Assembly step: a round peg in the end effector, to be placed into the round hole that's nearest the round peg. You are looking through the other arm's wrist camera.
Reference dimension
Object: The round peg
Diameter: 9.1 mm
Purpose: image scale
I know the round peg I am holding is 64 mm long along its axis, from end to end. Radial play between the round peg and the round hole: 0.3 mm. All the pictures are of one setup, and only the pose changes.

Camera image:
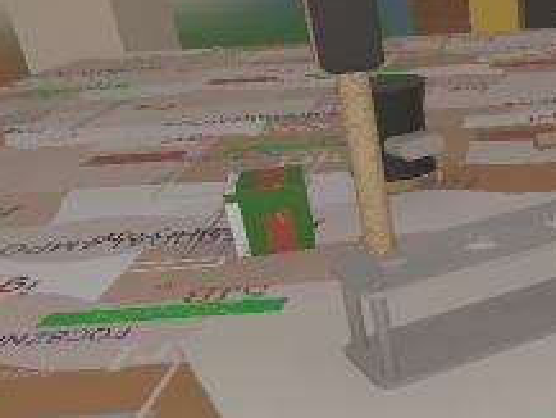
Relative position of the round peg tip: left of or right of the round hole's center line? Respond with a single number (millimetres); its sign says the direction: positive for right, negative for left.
-3.1
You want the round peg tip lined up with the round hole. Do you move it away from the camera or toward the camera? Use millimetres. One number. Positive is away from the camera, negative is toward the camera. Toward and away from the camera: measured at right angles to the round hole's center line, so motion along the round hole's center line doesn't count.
0.4
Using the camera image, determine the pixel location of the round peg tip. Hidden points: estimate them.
[381, 249]
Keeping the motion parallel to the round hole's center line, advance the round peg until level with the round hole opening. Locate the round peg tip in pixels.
[384, 267]
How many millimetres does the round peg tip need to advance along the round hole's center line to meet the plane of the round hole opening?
6.1 mm

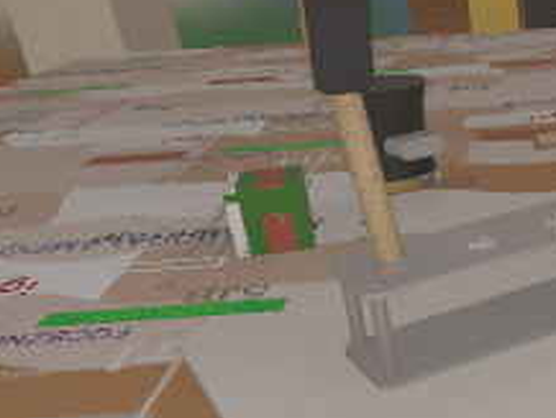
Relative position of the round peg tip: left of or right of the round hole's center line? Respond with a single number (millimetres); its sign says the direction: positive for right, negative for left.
-0.7
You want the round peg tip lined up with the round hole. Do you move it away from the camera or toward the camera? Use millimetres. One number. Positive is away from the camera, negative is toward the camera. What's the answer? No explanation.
-2.0
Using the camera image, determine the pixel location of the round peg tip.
[390, 259]
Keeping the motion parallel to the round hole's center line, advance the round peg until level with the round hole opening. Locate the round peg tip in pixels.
[391, 263]
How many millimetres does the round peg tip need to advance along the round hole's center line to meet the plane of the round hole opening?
1.6 mm

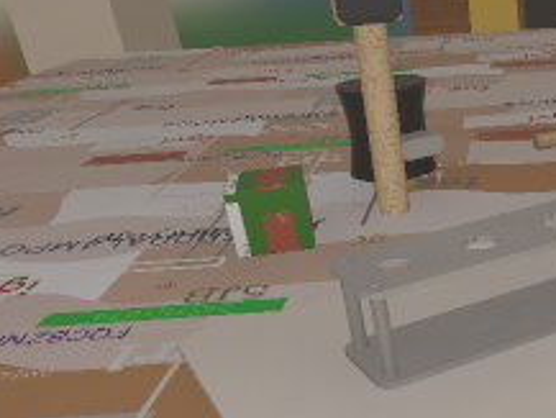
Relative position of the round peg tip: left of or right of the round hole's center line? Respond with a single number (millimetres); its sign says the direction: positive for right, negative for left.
2.8
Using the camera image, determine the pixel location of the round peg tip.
[395, 211]
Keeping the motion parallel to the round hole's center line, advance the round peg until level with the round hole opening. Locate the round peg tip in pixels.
[403, 265]
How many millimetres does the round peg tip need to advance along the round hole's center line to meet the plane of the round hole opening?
17.4 mm

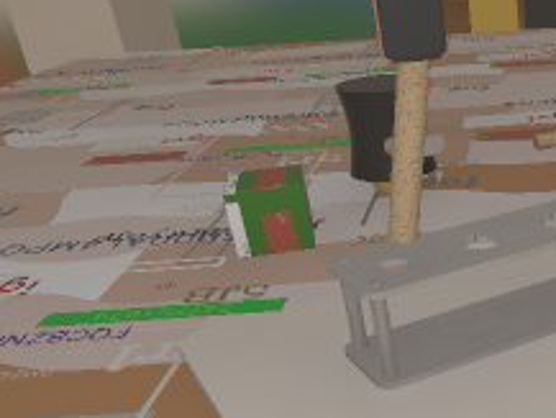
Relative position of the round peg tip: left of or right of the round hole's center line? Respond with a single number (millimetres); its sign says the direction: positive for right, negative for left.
4.0
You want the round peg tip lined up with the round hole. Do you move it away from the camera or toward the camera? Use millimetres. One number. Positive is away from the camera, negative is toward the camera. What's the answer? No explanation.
-1.0
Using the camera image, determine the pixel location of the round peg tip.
[403, 238]
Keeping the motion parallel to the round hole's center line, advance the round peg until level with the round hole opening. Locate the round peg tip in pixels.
[406, 263]
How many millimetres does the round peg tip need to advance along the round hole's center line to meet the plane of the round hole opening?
8.2 mm

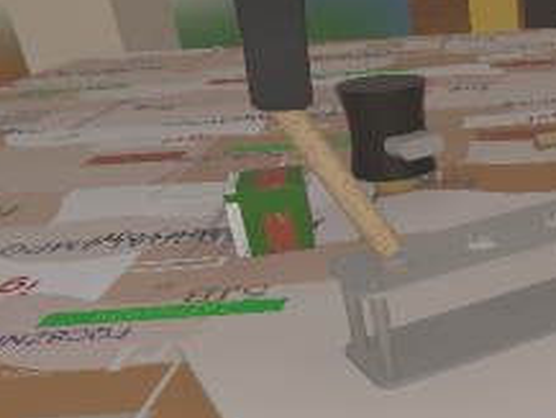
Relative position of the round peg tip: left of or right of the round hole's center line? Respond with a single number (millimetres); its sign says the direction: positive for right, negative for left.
0.3
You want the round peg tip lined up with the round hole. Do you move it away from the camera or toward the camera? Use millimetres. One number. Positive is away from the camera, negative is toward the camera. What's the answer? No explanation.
-1.5
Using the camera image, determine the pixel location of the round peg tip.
[393, 253]
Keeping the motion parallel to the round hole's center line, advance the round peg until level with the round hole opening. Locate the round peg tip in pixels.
[394, 264]
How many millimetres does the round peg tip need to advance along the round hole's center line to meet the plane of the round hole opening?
3.4 mm

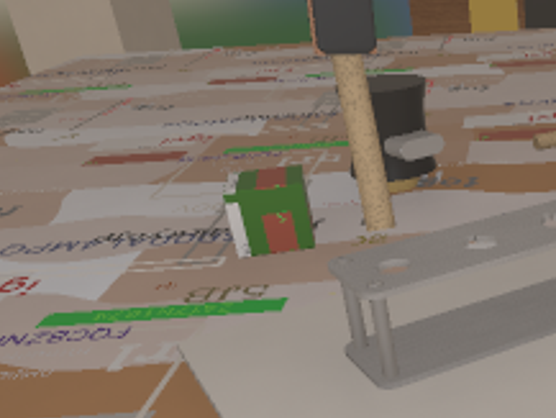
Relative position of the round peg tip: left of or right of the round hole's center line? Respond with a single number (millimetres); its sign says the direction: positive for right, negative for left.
-2.0
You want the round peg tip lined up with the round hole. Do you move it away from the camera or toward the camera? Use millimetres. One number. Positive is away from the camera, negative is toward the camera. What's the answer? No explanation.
-10.5
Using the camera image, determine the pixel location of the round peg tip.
[381, 229]
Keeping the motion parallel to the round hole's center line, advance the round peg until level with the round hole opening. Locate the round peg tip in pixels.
[386, 254]
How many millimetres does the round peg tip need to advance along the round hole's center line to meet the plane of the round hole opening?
8.6 mm

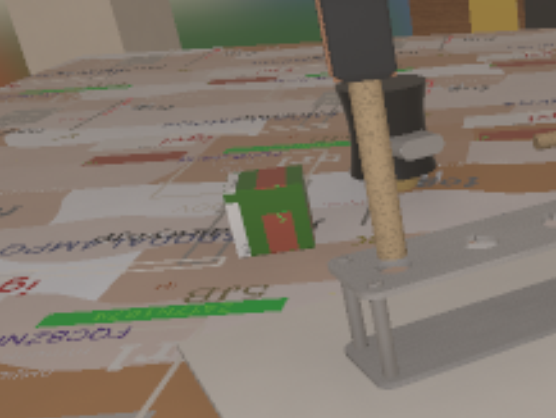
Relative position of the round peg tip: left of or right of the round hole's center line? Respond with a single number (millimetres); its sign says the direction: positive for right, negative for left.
0.0
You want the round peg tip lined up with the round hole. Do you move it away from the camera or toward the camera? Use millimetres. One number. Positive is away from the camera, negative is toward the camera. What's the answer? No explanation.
0.0
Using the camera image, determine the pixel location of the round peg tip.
[392, 255]
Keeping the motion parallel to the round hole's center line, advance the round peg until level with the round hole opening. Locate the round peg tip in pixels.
[394, 265]
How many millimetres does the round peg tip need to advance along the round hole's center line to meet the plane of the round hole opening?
3.6 mm
